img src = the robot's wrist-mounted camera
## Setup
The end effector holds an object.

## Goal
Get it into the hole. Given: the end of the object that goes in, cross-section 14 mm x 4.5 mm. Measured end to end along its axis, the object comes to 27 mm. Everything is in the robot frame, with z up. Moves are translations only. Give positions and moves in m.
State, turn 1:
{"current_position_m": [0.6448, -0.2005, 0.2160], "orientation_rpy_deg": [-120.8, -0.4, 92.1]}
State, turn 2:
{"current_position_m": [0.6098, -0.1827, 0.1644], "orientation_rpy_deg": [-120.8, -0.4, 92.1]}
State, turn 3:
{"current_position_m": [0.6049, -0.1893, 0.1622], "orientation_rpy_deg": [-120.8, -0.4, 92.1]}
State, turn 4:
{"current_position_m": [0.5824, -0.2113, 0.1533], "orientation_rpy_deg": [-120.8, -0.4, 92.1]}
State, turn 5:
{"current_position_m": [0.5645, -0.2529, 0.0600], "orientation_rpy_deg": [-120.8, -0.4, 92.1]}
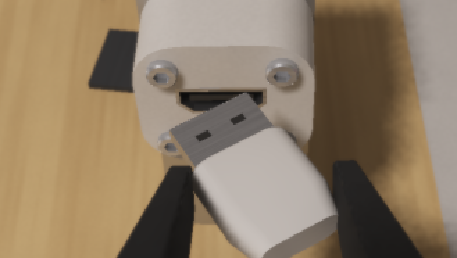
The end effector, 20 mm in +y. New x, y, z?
[0.5645, -0.2329, 0.0600]
